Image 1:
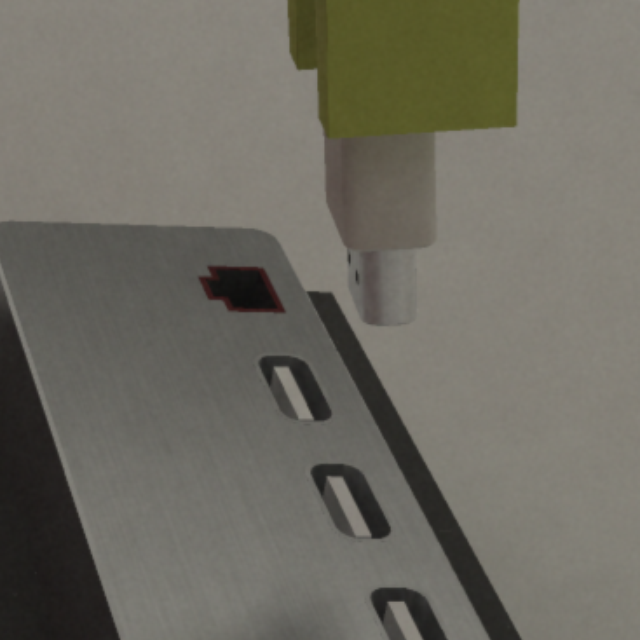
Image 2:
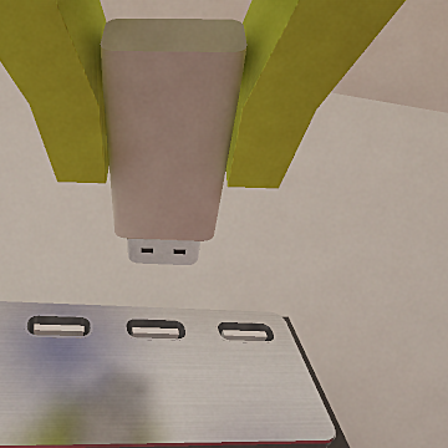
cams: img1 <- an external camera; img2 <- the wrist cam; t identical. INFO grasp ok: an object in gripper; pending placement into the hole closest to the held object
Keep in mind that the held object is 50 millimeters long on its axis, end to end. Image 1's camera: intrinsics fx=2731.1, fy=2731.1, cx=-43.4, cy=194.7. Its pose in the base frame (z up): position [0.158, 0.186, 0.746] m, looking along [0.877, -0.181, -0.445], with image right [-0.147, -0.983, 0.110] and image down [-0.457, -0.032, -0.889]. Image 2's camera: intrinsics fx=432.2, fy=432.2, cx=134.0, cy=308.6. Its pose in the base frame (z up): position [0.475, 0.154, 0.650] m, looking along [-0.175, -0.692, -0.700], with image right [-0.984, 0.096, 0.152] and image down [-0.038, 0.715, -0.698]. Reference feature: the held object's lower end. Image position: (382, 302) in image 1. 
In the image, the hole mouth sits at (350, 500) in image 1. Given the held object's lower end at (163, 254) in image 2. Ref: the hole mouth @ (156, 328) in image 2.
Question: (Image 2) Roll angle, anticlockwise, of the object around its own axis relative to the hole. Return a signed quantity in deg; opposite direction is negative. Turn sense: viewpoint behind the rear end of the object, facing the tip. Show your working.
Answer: Across its tip, its midline runs from (128, 252) to (198, 255)
Matched to the hole, that would run from (128, 256) to (197, 251)
So it's rolled about 9° clockwise
Final answer: -9
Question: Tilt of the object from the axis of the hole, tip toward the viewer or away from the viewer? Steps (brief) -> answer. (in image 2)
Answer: If it were straight, the object would be seen about 53° from end-on
It's seen about 42° from end-on
Its rear end leans 53 - 42 = 11° toward the viewer, so its tip points away from the viewer
Final answer: away
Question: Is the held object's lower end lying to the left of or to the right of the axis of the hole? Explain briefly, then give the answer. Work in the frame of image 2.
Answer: Tip at (163, 254), hole at (156, 328)
Gap along the axis ≈ 27.8 mm
Pushed straight in, it lands at (144, 328)
Its miss has a component of 11.6 px to the left
Scale that way ≈ 3.37 px/mm
Offset = 11.6 / 3.37 = 3.4 mm
Final answer: left
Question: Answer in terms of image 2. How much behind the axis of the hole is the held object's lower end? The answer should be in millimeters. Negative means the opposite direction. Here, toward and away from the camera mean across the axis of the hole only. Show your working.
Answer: Image 2: tip at (163, 254), hole at (156, 328)
Image 1: tip at (382, 302), hole at (350, 500)
Let g be the gap along the axis, d the offset away from image 2's camera, and s the offset to the right in image 2
s ≈ -3.4 mm
In image 2 it looks 18.5 mm out along the axis: 0.69 g + 0.72 d + 0.01 s = 18.5
In image 1 it looks -1.1 mm across the axis (right is positive): 1.0 d + 0.07 s = -1.1
Solving: g = 27.8 mm, d = -0.9 mm
Final answer: -0.9
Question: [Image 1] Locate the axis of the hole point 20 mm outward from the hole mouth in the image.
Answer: (377, 369)
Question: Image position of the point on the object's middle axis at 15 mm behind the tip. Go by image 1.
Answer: (379, 190)
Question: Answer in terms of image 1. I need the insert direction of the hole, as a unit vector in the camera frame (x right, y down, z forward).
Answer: [-0.11, 0.89, 0.44]
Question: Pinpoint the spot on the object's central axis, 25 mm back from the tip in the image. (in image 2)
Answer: (166, 170)
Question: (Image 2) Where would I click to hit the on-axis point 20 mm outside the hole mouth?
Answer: (170, 278)
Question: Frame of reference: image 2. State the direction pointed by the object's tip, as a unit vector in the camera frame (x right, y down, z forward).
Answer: [0.02, 0.58, 0.82]
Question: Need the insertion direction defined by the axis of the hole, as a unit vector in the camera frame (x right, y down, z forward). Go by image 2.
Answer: [-0.15, 0.70, 0.70]
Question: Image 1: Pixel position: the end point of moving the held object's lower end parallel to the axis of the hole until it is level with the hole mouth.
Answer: (344, 485)
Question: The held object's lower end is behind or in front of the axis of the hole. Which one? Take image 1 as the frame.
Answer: behind
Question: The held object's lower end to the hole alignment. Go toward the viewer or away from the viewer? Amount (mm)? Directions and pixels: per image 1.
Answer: 3.4 mm toward
